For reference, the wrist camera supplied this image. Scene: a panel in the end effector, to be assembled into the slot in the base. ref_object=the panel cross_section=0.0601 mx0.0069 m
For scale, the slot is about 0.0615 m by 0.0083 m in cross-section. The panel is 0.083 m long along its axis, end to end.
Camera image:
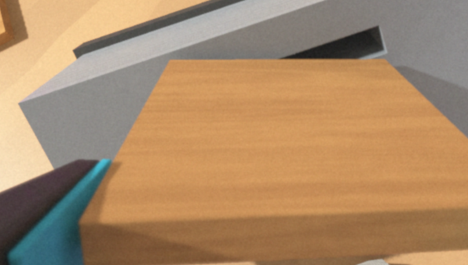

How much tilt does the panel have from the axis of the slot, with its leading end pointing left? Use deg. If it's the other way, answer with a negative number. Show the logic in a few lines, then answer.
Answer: Leading end at [280, 71]
50 mm back along its center line: [296, 139]
If it were straight, that would be at [285, 143]
The difference has a component of 11.4 px right
At about 5.21 px/mm, that's 11.4 / 5.21 = 2.2 mm
Its back end leans asin(2.2 / 50) = 3° that way, so its leading end points left
Answer: +3

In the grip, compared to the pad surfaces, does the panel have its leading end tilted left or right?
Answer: left

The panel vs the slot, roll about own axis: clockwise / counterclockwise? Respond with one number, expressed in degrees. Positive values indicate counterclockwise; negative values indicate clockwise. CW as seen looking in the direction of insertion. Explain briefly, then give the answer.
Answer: Across its leading end, its midline runs from [170, 71] to [383, 70]
Matched to the slot, that would run from [179, 106] to [380, 36]
So it's rolled about 20° clockwise
Answer: -20

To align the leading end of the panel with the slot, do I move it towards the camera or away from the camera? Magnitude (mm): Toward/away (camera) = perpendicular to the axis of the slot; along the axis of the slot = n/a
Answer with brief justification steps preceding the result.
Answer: Leading end at [280, 71], slot at [281, 73]
Gap along the axis ≈ 2.8 mm
Pushed straight in, it lands at [280, 68]
Its miss has a component of 4.9 px towards the camera
Scale that way ≈ 3.35 px/mm
Offset = 4.9 / 3.35 = 1.5 mm
Answer: away, 1.5 mm

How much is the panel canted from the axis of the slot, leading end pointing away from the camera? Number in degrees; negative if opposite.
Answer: +1
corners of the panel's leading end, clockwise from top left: [170, 59], [384, 58], [383, 82], [171, 83]
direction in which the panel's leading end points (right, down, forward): [-0.13, -0.30, 0.95]
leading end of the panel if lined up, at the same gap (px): [281, 76]
